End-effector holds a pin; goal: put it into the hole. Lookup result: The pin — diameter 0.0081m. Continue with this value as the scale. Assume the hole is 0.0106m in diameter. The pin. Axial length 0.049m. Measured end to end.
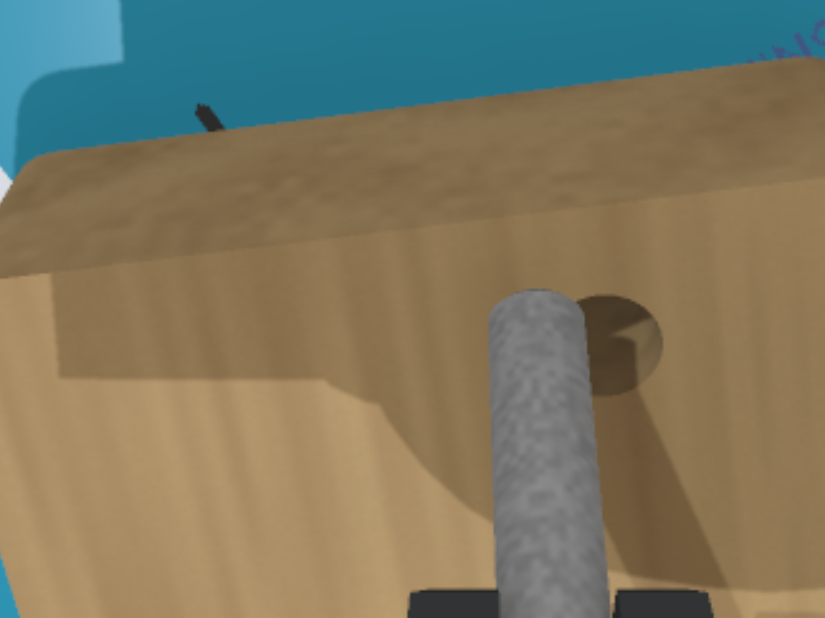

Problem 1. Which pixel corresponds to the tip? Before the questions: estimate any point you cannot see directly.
(535, 312)
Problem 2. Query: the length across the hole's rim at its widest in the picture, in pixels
120
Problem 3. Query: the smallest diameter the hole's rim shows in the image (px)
101
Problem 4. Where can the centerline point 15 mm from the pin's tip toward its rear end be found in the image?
(545, 470)
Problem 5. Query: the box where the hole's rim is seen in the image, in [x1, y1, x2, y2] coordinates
[543, 294, 662, 396]
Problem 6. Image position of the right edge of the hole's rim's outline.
(662, 339)
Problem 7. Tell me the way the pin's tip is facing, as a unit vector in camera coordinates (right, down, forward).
[0.00, -0.65, 0.76]
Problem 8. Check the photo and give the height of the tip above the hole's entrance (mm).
4
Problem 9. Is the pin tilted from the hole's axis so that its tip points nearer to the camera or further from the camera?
Nearer
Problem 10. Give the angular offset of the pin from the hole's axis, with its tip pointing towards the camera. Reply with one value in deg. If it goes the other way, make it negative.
19
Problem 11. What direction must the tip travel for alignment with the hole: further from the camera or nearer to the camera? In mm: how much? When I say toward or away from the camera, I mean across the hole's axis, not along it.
7 mm further
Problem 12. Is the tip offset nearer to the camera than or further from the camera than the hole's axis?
Nearer
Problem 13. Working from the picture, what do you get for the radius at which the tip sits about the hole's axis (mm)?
9
